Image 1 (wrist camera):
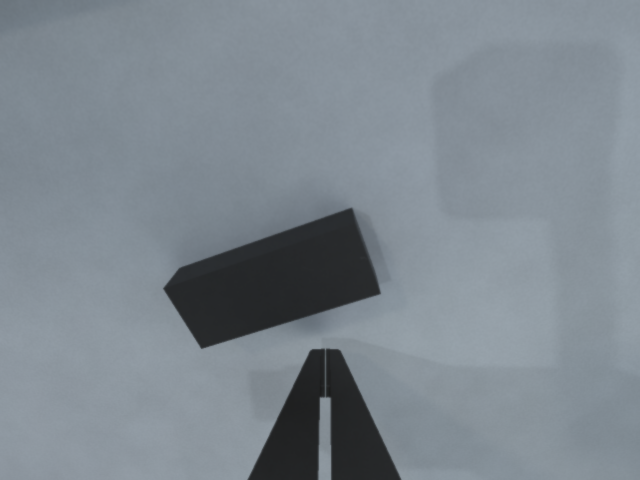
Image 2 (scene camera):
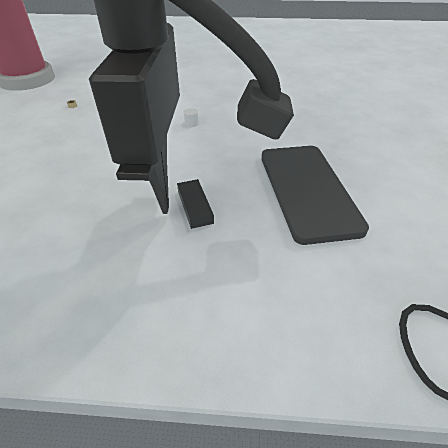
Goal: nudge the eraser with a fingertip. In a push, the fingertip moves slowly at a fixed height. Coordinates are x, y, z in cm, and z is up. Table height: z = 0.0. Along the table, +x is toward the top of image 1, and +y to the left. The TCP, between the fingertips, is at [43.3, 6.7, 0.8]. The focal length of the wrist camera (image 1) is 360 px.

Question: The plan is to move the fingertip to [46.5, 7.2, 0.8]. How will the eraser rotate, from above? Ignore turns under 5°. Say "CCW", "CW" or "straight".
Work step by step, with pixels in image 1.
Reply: The push goes from [325, 353] to [310, 264].
In image 1, it goes mostly up.
The center of mass is at [274, 280].
The push's line passes right of the center of mass.
Pushing up, right of the center of mass, turns it counterclockwise.
Answer: CCW
